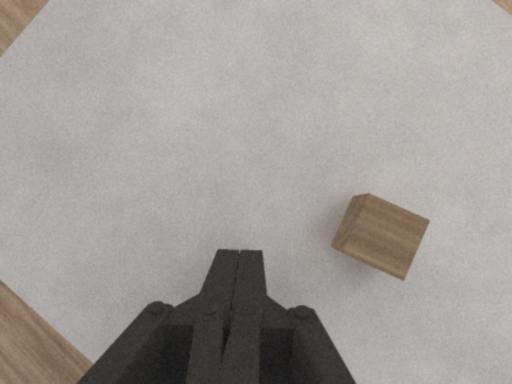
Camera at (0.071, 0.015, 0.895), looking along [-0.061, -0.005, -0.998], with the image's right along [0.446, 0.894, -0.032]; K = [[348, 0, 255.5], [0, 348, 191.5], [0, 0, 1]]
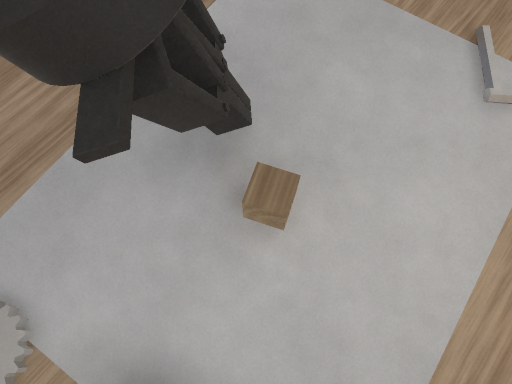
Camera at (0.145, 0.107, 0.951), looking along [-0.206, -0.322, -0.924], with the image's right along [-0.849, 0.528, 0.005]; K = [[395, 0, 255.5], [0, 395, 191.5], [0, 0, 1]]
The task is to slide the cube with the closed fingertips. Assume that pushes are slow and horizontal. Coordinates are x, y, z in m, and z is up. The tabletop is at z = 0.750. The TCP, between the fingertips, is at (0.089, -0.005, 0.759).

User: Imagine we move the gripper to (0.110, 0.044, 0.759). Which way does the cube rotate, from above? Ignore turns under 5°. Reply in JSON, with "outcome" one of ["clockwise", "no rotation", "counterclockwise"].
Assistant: {"outcome": "counterclockwise"}

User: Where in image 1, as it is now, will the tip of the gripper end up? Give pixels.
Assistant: (380, 267)

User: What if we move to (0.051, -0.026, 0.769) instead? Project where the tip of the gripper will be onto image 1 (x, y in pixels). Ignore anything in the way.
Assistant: (139, 210)
